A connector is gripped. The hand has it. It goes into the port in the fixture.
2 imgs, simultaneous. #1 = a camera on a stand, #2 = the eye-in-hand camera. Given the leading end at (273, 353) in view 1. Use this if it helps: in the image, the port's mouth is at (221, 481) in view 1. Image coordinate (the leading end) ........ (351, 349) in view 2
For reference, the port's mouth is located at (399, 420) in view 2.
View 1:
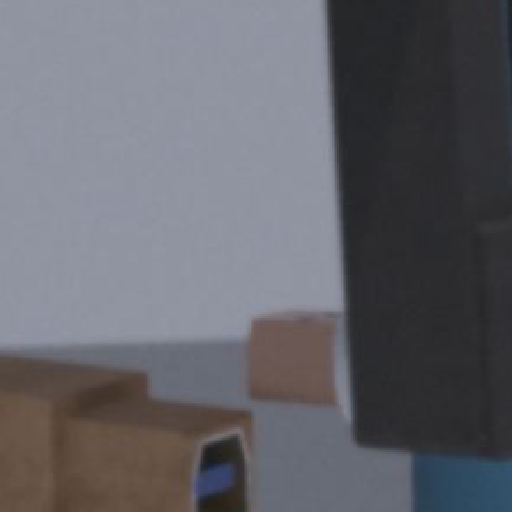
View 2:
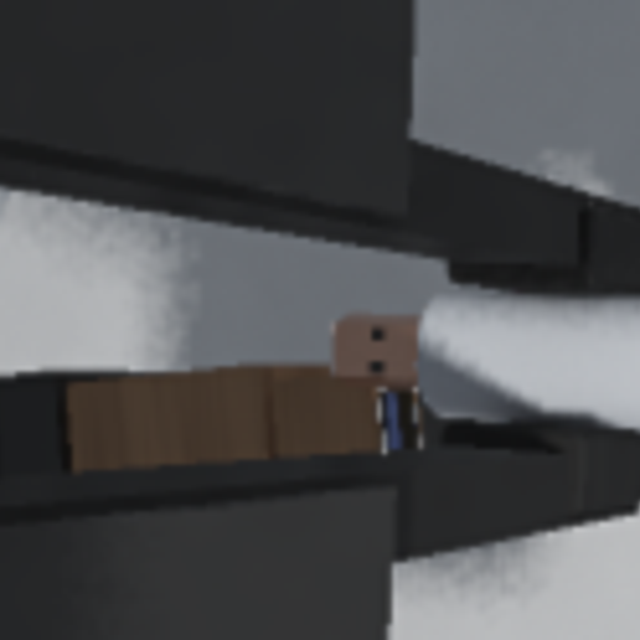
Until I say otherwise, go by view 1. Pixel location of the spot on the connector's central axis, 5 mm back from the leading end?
(316, 356)
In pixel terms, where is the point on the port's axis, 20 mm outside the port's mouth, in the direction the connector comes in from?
(420, 511)
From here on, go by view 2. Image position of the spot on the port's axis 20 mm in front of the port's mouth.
(558, 404)
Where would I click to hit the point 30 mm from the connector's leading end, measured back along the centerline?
(602, 361)
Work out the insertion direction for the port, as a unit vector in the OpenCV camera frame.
[-0.95, 0.09, 0.30]
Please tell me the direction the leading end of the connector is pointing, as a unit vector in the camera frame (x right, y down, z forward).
[-0.93, -0.05, 0.36]
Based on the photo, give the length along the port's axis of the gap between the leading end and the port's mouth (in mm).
1 mm
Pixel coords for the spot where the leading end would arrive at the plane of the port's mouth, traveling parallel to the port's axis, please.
(345, 350)
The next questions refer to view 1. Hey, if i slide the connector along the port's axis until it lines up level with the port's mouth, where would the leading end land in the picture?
(266, 352)
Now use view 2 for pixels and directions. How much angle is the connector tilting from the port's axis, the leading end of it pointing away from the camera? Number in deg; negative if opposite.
4
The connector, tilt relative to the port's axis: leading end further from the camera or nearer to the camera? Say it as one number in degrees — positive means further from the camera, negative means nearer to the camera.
4
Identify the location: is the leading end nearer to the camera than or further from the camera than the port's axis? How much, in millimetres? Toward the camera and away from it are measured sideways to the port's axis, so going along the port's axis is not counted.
Nearer, 10 mm
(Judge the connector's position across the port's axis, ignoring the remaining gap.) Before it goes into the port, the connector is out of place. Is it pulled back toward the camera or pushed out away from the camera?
Pulled back
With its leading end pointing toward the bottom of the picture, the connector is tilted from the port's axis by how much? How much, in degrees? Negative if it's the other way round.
-8
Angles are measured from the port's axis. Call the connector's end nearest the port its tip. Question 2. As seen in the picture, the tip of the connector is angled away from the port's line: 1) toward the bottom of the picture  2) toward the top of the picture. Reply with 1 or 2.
2
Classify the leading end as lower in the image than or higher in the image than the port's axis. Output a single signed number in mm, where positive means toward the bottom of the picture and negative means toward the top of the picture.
-8
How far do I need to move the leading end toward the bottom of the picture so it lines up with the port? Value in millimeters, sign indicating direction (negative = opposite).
8
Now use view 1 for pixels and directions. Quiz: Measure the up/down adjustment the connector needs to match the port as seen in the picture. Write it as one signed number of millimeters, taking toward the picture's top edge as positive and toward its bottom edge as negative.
-12 mm
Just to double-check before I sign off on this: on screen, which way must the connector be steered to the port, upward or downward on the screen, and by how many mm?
Downward, 12 mm
